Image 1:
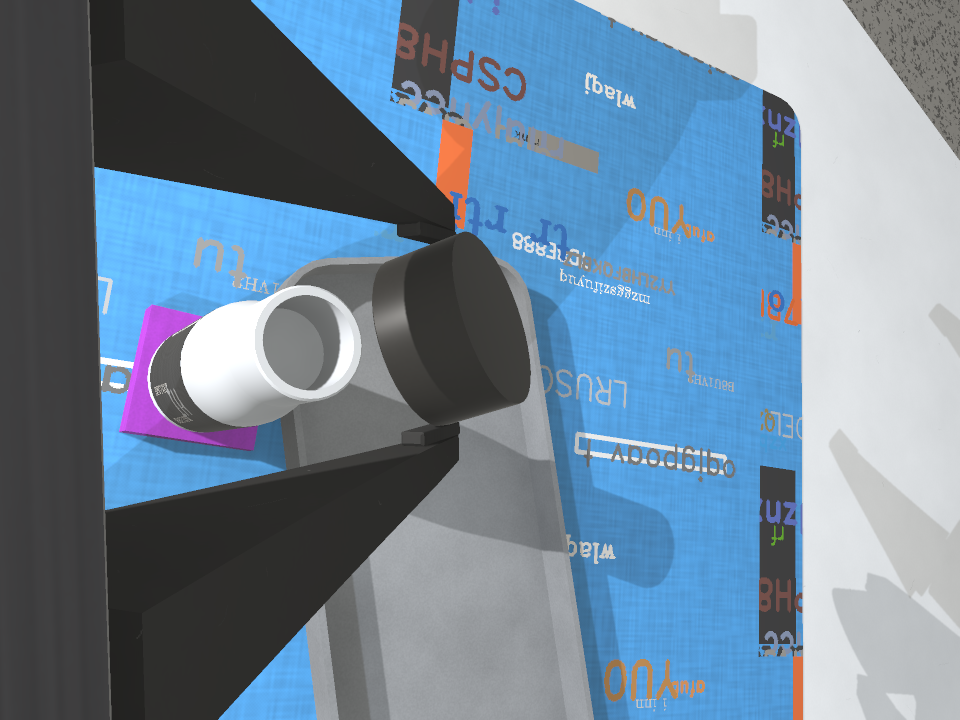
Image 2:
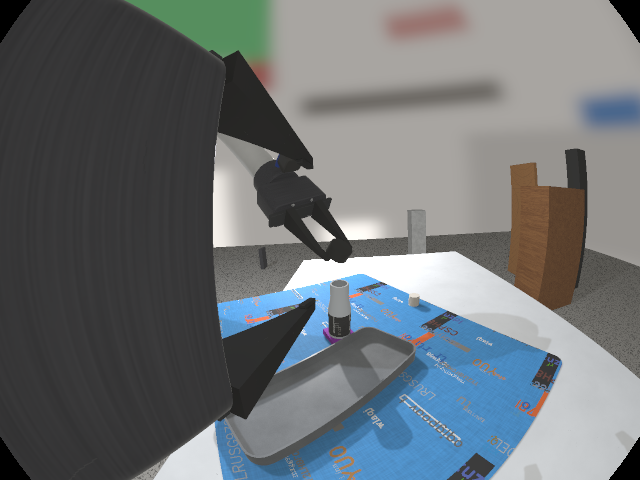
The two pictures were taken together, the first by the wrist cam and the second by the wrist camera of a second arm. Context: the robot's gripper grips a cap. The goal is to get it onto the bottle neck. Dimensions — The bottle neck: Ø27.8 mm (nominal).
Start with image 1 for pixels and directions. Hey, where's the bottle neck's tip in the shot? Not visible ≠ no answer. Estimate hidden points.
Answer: [310, 342]

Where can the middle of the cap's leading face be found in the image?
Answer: [418, 342]

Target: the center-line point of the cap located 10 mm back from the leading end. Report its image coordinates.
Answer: [466, 326]

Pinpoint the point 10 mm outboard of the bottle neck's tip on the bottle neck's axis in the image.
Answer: [327, 336]

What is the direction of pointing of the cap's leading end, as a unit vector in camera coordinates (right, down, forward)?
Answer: [-0.89, 0.29, 0.34]

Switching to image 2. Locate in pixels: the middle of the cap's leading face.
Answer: [336, 254]

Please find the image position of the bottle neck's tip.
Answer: [339, 283]

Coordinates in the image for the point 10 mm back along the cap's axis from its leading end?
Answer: [339, 249]

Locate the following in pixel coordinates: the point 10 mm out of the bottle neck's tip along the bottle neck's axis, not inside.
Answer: [339, 277]

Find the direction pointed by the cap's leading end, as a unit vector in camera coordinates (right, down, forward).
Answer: [-0.43, 0.72, 0.54]

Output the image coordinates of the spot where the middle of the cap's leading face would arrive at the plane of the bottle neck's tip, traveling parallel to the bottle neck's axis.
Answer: [336, 285]

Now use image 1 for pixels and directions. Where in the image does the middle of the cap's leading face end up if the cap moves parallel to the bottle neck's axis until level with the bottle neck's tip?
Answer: [319, 369]

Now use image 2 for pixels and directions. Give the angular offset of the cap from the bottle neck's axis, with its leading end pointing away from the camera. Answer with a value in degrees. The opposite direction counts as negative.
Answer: 20

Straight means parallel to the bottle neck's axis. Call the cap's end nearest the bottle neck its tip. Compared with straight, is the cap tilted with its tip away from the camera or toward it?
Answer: It's tilted with its tip away from the camera.

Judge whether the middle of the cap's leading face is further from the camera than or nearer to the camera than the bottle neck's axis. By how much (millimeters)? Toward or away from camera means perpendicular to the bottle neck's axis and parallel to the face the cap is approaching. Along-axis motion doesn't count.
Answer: 6 mm nearer

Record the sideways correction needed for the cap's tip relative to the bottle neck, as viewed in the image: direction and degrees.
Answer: Right, 29°

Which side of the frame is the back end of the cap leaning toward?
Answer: Right

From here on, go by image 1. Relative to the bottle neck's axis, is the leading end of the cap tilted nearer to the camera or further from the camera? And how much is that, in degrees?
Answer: 35 degrees nearer

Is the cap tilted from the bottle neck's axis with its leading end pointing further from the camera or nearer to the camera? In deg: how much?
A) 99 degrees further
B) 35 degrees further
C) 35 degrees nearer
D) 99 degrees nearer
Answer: C
